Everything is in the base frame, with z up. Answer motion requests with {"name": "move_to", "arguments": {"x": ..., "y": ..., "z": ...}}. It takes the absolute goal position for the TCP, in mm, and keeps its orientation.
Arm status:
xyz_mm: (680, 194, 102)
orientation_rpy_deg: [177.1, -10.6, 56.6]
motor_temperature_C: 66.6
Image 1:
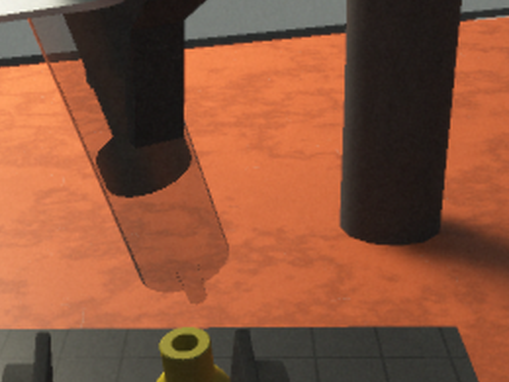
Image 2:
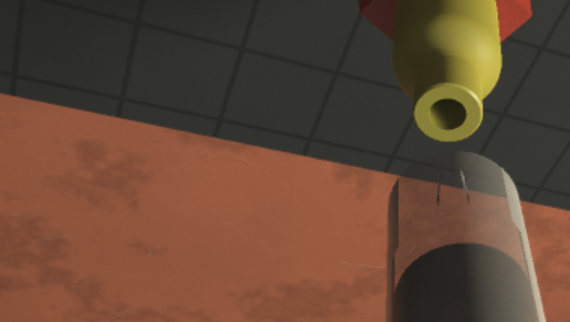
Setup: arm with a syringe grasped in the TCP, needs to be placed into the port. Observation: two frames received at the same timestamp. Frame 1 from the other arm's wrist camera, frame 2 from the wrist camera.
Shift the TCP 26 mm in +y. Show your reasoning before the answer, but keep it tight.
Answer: Now at (680, 194, 102)
Move by (0, 26, 0)
x: 680 + 0 = 680
y: 194 + 26 = 220
z: 102 + 0 = 102
Final answer: {"name": "move_to", "arguments": {"x": 680, "y": 220, "z": 102}}
